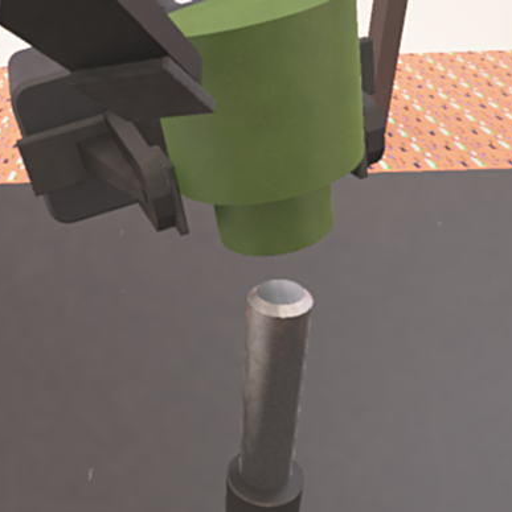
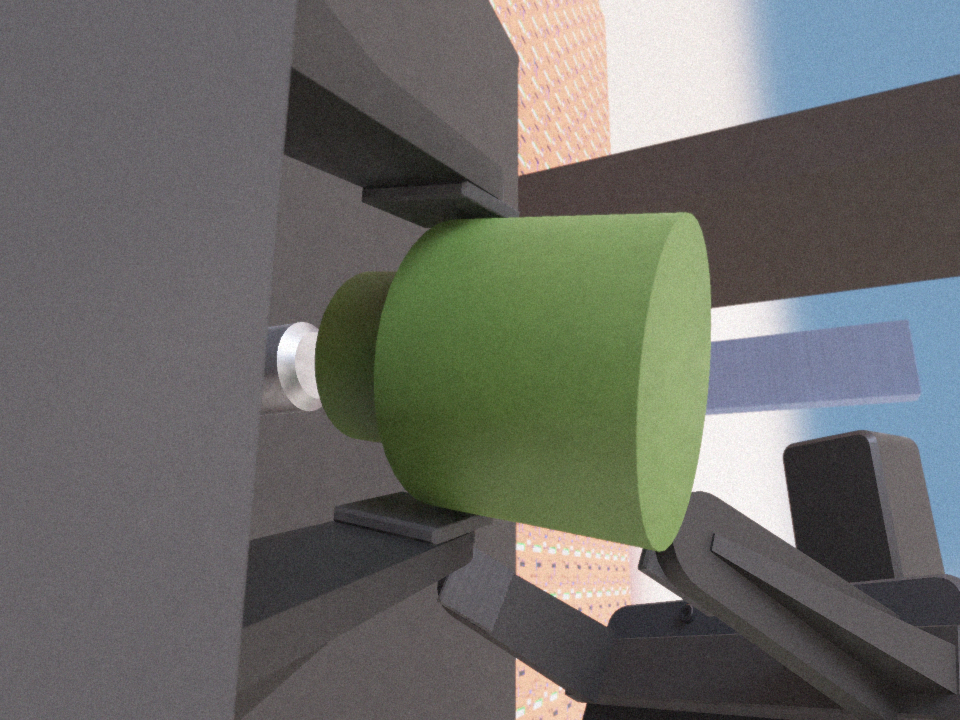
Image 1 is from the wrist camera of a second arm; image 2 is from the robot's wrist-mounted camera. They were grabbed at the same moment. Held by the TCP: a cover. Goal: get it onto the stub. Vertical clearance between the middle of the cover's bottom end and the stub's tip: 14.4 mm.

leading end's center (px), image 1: [275, 228]
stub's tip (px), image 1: [280, 291]
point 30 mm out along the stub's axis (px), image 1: [290, 172]
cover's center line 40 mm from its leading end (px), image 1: [250, 48]
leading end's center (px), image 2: [370, 355]
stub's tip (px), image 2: [316, 365]
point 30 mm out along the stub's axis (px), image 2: [474, 345]
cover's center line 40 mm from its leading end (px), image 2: [620, 377]
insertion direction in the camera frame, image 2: [-0.91, 0.11, 0.40]
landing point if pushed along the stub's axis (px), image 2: [297, 365]
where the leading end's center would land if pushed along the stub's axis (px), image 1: [271, 281]

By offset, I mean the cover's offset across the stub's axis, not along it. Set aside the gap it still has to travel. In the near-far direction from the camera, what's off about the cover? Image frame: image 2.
It's too near the camera.

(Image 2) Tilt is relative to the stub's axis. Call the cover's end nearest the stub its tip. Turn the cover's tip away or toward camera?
toward

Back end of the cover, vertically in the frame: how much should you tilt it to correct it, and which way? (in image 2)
10°, up

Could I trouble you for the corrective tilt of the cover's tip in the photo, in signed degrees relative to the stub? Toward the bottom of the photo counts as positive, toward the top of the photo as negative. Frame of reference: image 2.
+10°
